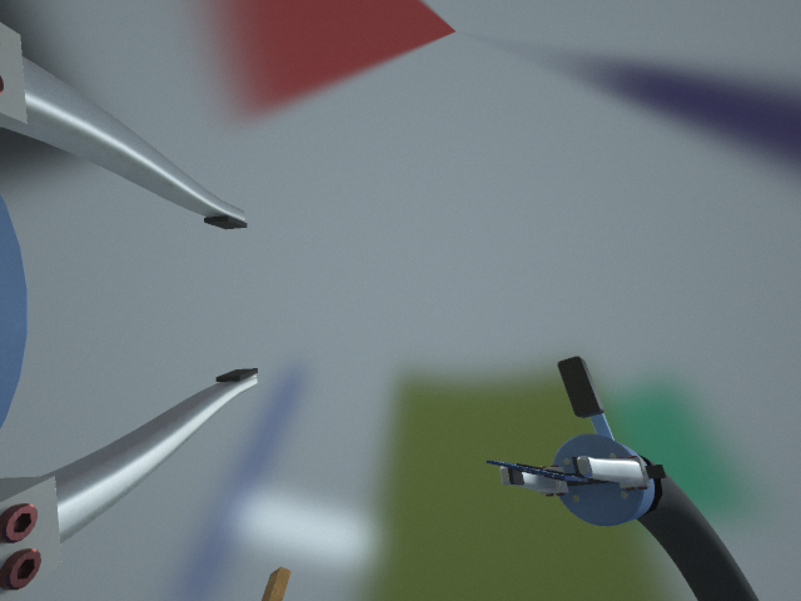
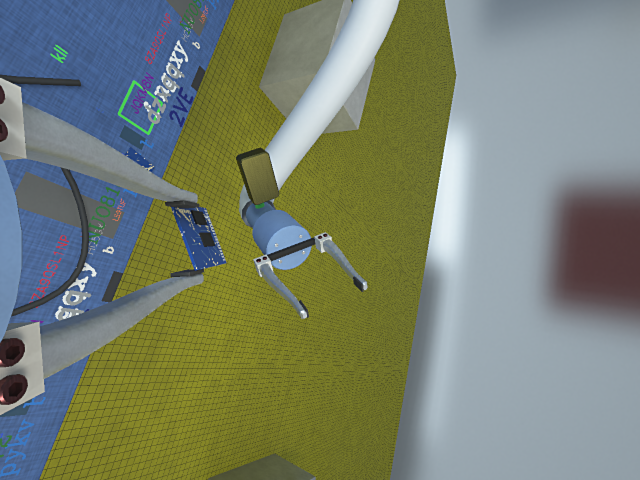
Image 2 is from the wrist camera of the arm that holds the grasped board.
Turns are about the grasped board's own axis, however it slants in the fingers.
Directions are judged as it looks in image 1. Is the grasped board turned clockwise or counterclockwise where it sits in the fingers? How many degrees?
17° clockwise
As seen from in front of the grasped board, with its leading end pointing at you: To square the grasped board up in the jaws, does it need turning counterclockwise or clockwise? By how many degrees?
17° counterclockwise
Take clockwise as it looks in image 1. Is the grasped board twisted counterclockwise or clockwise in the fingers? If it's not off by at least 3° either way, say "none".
Clockwise
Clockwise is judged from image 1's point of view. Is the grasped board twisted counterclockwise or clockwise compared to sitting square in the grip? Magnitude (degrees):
17° clockwise
